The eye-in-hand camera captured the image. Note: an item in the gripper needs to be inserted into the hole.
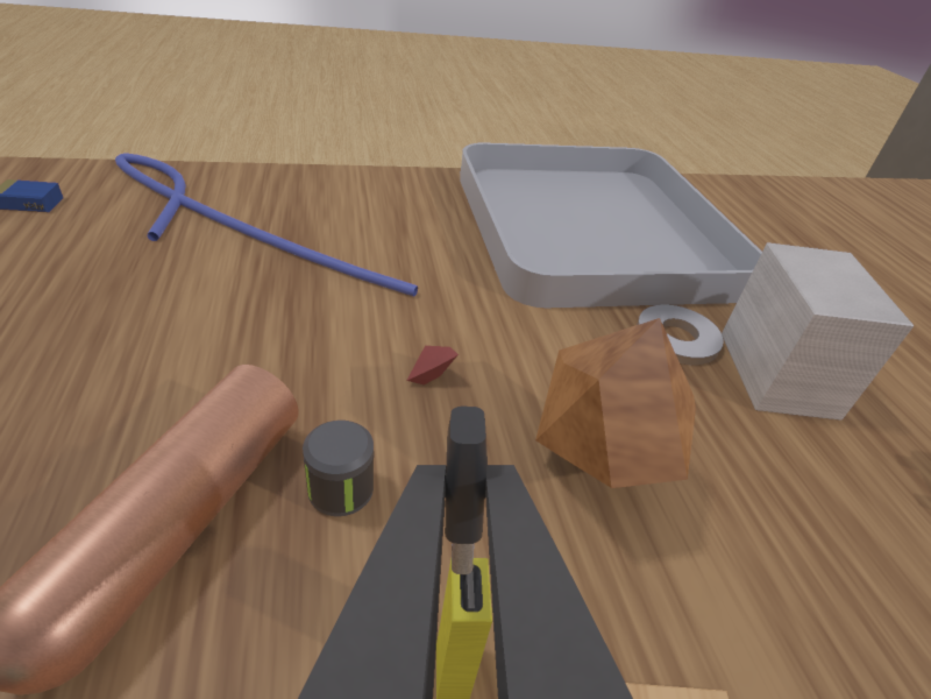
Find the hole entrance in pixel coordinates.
(471, 587)
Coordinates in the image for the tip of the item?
(462, 554)
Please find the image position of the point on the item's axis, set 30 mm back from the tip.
(466, 458)
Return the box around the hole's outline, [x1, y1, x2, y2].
[459, 564, 483, 612]
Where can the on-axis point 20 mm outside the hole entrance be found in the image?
(481, 543)
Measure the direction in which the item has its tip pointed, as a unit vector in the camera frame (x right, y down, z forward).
[-0.03, 0.85, 0.52]
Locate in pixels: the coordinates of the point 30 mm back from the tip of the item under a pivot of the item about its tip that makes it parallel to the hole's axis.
(476, 476)
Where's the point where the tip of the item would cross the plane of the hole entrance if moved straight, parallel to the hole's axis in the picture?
(458, 575)
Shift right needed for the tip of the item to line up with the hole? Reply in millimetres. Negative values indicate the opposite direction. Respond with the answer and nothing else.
3.8
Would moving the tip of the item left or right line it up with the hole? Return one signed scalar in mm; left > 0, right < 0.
-3.8
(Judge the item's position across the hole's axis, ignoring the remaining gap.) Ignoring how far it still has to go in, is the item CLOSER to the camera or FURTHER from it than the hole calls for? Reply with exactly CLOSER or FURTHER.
FURTHER
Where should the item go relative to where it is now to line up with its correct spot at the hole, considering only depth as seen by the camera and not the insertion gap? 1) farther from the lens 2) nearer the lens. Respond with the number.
2
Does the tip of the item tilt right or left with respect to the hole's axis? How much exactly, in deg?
Right, 6°
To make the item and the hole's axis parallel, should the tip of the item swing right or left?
Left
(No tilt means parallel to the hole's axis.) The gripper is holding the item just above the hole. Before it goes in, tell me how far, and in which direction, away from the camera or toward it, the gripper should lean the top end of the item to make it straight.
8 degrees, toward the camera
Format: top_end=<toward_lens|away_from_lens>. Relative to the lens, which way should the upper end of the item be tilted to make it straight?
top_end=toward_lens
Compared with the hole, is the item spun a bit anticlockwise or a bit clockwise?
clockwise
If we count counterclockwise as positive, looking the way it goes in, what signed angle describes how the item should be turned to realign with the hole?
3°
